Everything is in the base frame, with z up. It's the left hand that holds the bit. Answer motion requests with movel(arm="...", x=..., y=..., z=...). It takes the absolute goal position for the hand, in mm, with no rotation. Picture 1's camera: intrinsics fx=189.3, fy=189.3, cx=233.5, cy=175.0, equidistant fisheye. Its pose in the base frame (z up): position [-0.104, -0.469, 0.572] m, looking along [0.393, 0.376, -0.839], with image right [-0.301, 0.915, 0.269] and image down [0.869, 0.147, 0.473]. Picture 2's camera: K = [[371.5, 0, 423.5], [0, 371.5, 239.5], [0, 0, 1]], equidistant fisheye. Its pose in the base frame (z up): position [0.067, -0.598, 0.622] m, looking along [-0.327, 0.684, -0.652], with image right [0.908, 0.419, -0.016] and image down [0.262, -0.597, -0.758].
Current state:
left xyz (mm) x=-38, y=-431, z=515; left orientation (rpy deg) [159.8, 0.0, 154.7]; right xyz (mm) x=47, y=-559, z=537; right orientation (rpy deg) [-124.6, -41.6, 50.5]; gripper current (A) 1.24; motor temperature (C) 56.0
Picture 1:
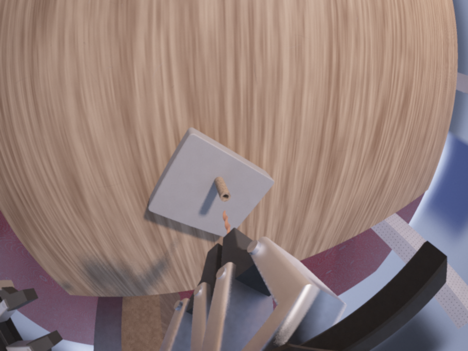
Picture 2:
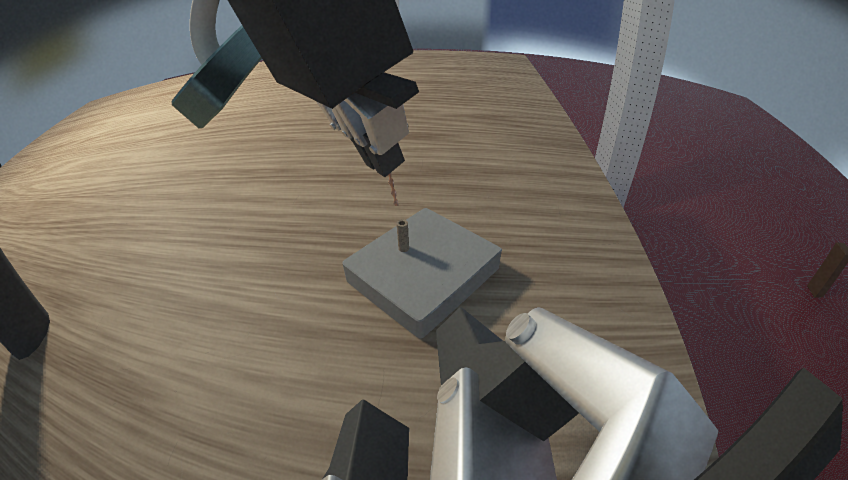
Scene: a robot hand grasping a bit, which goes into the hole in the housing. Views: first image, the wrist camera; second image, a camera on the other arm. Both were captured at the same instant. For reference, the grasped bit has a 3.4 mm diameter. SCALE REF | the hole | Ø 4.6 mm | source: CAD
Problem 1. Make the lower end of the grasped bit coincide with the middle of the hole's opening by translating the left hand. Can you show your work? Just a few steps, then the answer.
Now at x=-38, y=-431, z=515
Move by x=0, y=6, z=-19
x: -38 + 0 = -38
y: -431 + 6 = -425
z: 515 - 19 = 496
Answer: movel(arm="left", x=-38, y=-425, z=496)

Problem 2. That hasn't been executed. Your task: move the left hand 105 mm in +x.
movel(arm="left", x=67, y=-431, z=515)
